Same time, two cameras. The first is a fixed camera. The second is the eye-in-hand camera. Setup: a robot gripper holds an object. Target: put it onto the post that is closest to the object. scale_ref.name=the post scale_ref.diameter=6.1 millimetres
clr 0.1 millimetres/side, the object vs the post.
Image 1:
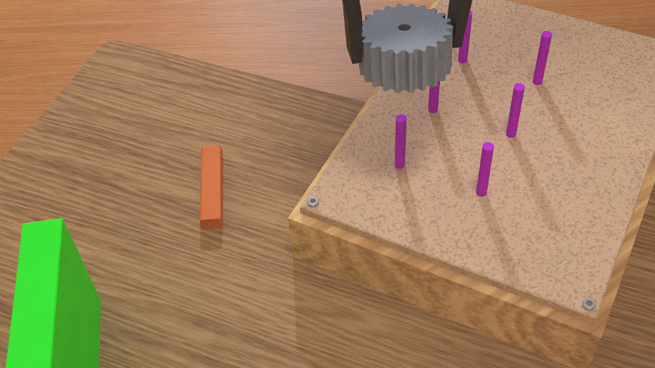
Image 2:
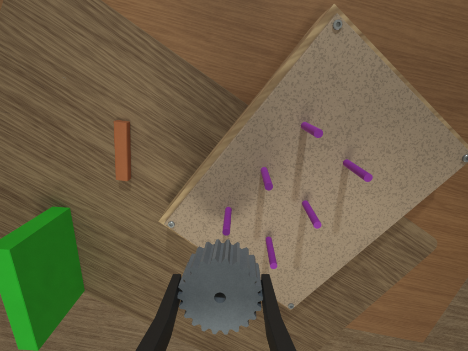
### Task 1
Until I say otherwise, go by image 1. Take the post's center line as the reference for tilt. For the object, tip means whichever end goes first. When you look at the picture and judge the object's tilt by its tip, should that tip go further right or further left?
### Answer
The tip should go further left.
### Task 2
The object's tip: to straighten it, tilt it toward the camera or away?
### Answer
Away, by 8°.
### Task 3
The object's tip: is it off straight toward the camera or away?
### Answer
Toward, by 8°.
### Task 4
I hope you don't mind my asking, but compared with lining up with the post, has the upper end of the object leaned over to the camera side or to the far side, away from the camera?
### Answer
Far side
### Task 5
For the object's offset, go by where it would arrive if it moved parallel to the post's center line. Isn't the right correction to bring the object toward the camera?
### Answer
No
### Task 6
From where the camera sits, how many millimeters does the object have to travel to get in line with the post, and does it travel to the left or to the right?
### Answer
1 mm, to the left
